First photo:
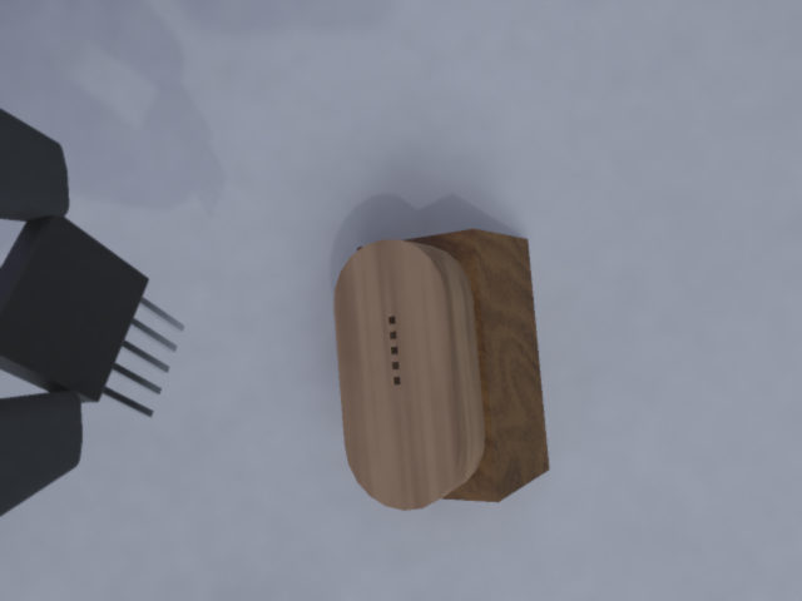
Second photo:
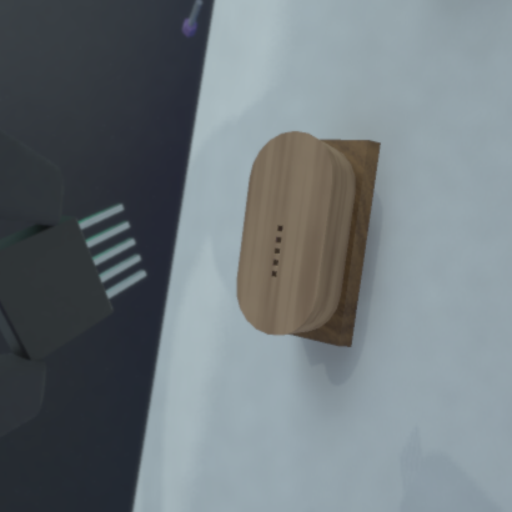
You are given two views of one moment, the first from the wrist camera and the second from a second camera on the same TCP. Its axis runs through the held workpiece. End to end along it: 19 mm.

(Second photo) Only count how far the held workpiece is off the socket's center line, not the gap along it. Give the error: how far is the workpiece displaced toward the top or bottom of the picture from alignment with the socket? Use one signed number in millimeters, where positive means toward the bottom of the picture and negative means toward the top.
+1.1 mm
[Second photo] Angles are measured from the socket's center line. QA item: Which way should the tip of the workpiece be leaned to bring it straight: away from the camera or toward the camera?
The tip should be leaned 3° away from the camera.
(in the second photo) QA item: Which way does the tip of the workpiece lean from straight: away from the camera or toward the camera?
The tip leans 3° toward the camera.
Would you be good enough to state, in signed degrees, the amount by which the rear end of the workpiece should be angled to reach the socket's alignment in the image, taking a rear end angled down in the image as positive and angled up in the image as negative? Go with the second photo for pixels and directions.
-30°
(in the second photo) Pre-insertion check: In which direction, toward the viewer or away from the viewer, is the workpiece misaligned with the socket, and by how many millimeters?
Toward the viewer, 4.3 mm
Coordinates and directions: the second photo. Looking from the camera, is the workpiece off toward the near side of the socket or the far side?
Near side
